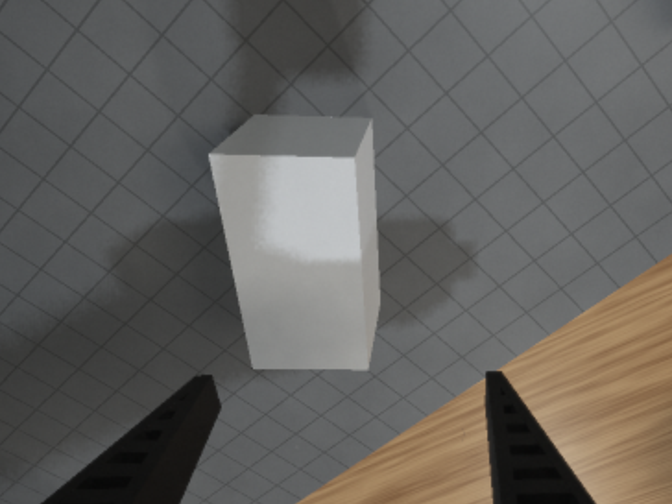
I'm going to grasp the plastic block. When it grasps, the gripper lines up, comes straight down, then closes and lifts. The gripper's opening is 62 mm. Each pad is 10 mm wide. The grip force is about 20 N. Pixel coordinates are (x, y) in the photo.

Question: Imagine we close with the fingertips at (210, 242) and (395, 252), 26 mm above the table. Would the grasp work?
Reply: Yes
